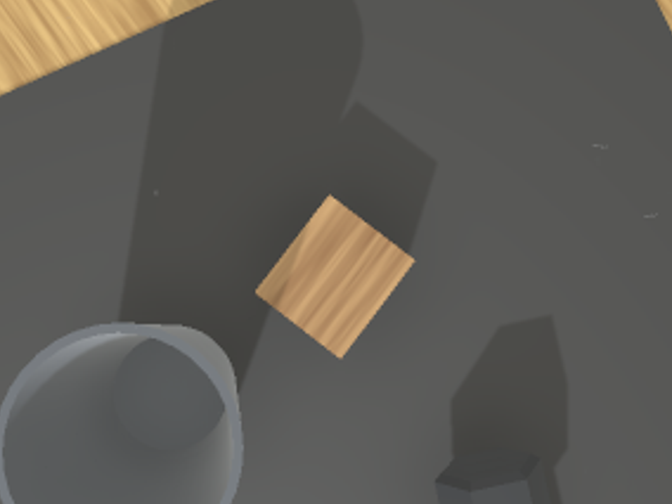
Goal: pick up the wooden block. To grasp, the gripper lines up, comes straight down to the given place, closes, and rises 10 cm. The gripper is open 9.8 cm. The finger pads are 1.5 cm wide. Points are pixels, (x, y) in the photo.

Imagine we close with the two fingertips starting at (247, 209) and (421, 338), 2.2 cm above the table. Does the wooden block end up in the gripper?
Yes.
